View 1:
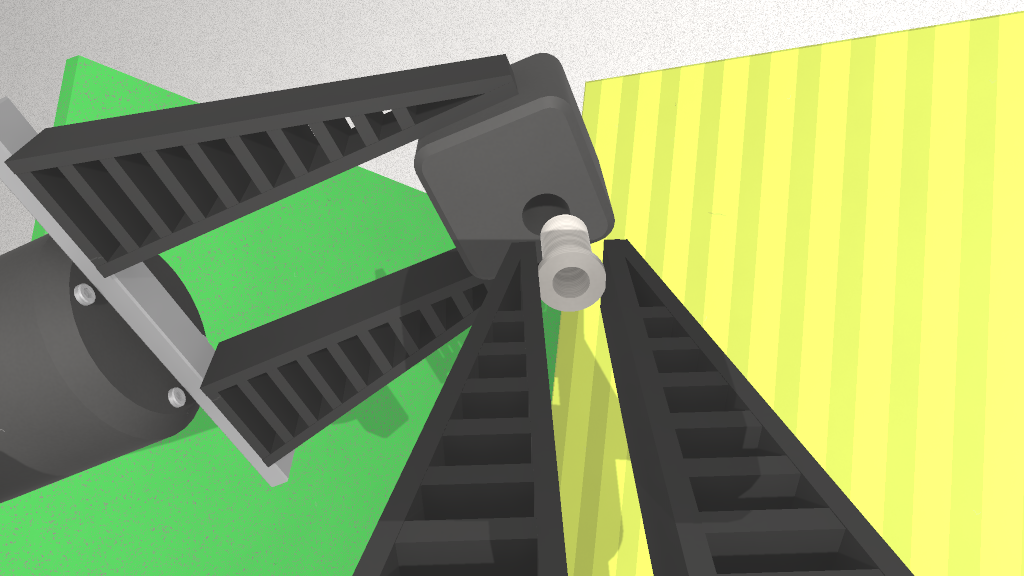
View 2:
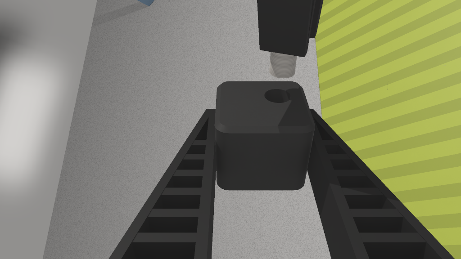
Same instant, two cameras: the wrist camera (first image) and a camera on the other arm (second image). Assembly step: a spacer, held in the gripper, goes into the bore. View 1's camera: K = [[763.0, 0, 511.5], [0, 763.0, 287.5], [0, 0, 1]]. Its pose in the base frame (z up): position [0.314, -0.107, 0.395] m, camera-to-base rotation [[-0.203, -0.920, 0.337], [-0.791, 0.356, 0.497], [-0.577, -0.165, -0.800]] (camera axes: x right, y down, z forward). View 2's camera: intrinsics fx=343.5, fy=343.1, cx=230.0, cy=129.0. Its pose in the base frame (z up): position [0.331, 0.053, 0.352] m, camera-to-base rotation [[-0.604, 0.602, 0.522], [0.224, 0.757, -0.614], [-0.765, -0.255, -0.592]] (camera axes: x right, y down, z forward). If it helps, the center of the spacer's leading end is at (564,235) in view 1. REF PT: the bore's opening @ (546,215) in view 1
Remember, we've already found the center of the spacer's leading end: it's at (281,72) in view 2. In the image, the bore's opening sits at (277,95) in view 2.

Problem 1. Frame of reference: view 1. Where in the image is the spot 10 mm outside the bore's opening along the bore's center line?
(549,238)
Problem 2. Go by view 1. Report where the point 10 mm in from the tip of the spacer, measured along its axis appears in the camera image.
(567,260)
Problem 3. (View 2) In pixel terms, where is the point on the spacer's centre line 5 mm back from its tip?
(283,60)
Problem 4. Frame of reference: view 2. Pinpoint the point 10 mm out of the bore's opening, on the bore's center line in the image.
(279,73)
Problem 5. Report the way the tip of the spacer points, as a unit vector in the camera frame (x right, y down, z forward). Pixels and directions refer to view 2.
[0.01, 0.79, 0.61]
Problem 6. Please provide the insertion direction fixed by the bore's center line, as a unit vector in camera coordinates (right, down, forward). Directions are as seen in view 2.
[0.00, 0.80, 0.60]
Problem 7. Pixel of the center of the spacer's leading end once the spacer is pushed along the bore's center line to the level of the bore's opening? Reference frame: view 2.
(279,91)
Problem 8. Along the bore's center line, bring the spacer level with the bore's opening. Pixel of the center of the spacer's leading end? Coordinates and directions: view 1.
(561,215)
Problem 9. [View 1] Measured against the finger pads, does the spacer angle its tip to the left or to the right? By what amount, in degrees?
0°
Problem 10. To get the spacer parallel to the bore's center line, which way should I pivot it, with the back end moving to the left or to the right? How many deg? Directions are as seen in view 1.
0°
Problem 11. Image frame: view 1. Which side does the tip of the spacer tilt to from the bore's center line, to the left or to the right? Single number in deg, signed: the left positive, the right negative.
0
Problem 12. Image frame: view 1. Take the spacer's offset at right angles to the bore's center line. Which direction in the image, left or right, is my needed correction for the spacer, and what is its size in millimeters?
Left, 3 mm
